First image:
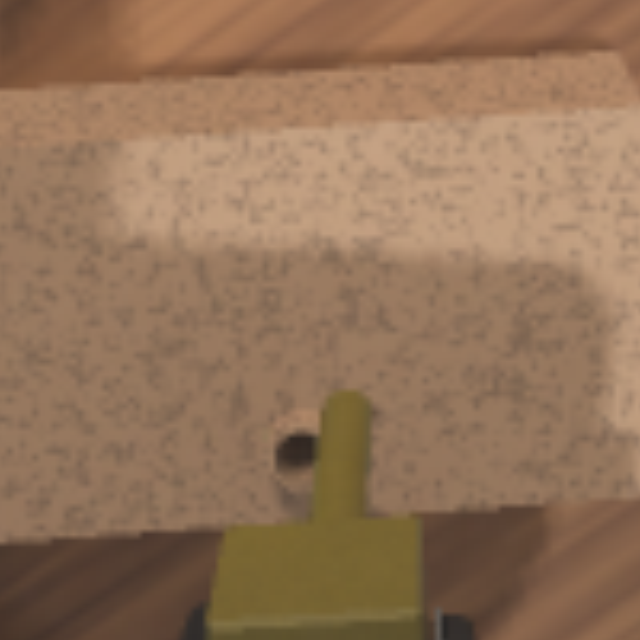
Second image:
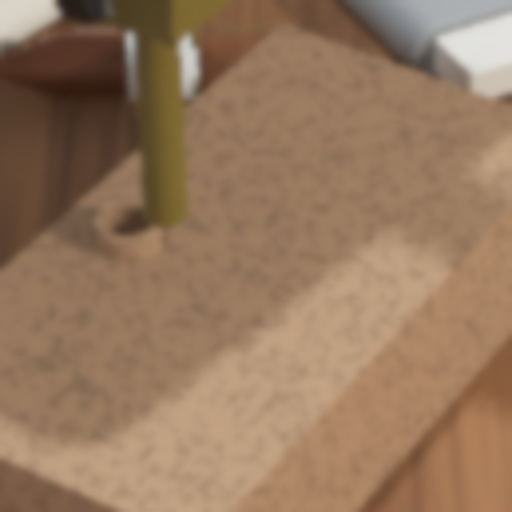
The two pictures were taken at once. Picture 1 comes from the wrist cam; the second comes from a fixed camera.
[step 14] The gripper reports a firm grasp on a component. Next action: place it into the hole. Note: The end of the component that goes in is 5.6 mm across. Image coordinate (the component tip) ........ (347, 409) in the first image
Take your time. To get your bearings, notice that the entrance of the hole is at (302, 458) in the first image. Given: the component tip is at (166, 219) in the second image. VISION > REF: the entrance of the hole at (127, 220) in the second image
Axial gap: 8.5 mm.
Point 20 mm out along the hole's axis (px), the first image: (290, 563)
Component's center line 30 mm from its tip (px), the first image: (331, 589)
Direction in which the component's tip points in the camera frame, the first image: [-0.02, -0.26, 0.96]
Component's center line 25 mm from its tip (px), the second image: (157, 46)
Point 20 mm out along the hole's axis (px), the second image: (122, 91)
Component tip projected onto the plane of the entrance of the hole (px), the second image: (168, 273)
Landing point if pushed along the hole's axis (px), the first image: (349, 371)
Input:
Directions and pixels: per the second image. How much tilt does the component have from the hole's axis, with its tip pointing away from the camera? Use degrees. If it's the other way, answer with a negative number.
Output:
-2
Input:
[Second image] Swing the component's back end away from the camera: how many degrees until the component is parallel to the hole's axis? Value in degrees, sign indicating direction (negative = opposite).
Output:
-2
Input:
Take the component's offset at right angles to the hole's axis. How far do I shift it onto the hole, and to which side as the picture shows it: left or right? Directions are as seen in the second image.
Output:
4.8 mm to the left
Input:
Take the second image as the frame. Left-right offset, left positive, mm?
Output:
-4.8 mm
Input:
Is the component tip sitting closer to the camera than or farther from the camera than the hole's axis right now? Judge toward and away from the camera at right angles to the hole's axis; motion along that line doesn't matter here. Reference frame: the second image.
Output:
Closer
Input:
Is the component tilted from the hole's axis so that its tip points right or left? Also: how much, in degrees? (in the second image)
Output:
Right, 1 degree
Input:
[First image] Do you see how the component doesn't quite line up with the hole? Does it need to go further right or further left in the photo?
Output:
It needs to go further left.
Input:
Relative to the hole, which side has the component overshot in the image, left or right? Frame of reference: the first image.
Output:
Right
